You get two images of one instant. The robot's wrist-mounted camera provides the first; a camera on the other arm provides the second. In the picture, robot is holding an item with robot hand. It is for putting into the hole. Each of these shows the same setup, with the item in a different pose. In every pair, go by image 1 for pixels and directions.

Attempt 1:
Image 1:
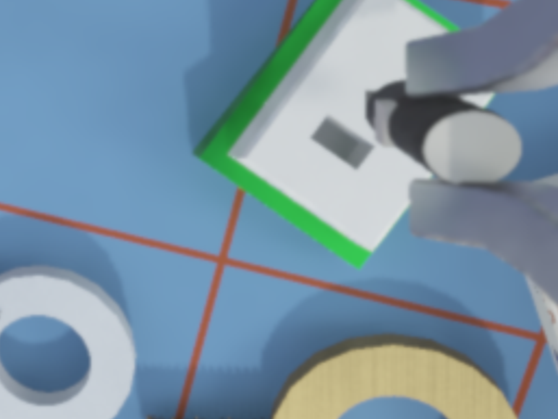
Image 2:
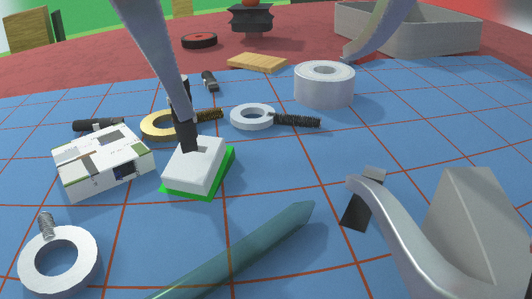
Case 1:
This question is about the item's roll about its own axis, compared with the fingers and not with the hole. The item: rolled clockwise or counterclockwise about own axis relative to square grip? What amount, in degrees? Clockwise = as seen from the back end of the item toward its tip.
1° clockwise
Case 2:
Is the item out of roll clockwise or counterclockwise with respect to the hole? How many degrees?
36° counterclockwise
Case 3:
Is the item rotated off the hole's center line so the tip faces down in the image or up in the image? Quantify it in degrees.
6° up
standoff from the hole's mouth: 6.9 mm

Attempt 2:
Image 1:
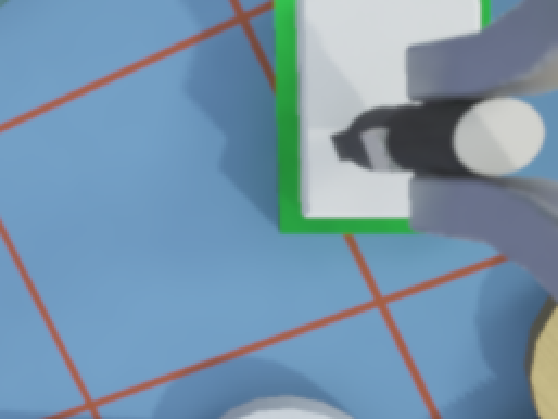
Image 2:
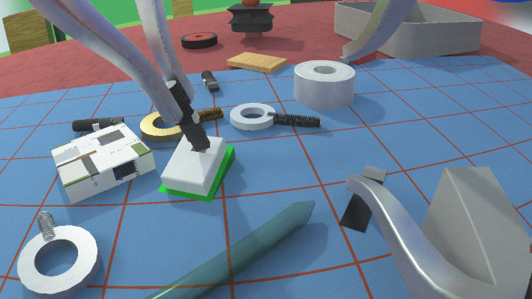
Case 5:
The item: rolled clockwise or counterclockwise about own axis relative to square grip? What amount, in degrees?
19° counterclockwise
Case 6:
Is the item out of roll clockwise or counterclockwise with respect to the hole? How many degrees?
19° counterclockwise
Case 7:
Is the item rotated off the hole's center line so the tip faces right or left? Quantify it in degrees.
15° left
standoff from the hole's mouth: 2.2 mm

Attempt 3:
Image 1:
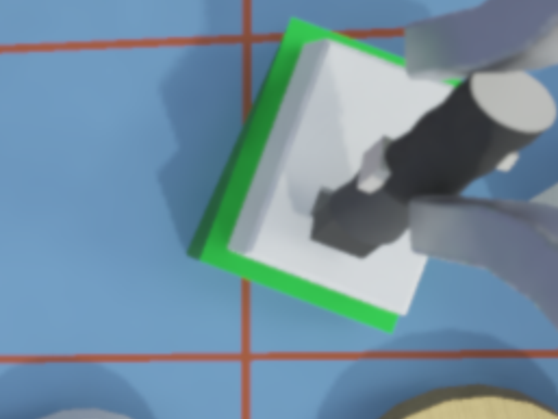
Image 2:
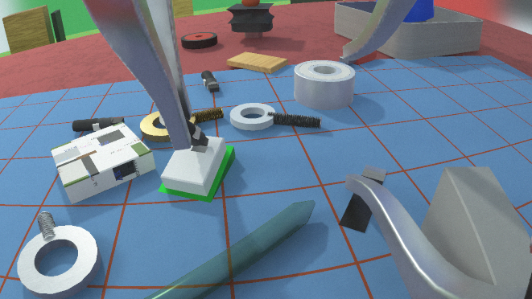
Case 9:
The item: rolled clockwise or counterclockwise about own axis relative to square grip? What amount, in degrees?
25° clockwise
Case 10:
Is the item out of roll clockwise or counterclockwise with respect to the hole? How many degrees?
0°
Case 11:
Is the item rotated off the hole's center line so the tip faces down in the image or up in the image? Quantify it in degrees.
29° down
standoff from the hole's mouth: 1.0 mm

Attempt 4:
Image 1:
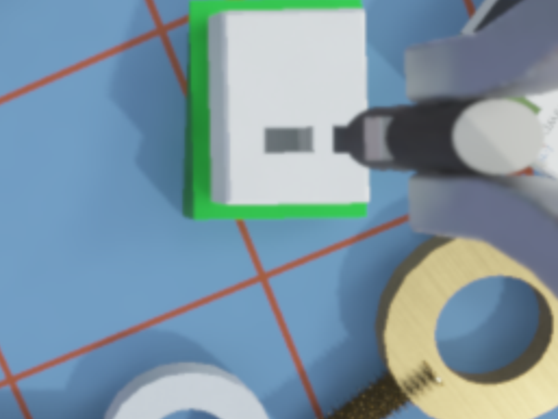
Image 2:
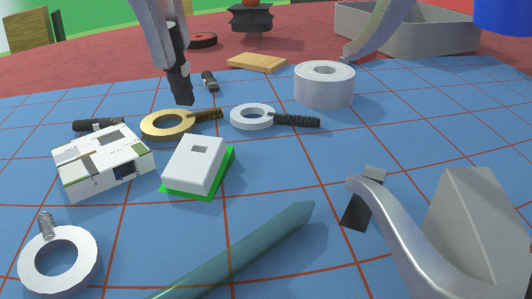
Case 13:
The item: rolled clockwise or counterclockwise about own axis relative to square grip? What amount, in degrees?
0°
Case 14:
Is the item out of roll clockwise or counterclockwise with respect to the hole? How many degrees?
0°
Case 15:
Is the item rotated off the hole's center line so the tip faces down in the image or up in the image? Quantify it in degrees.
0°
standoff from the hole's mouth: 28.8 mm

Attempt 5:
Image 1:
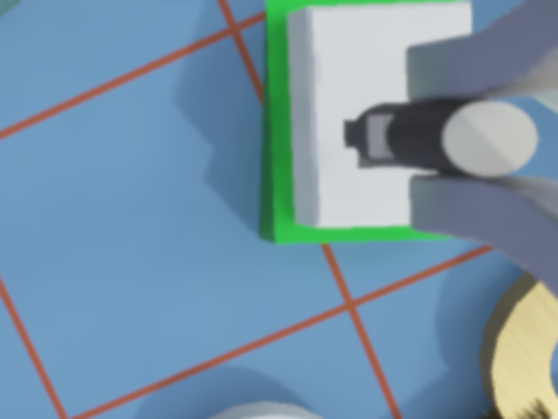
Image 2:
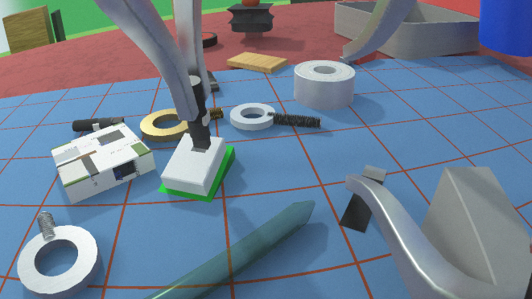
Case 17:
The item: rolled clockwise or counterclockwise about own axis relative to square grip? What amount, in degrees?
0°
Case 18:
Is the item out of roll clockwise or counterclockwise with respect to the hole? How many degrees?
1° clockwise
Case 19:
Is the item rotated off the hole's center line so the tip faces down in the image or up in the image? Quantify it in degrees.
1° up
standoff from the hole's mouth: 5.7 mm
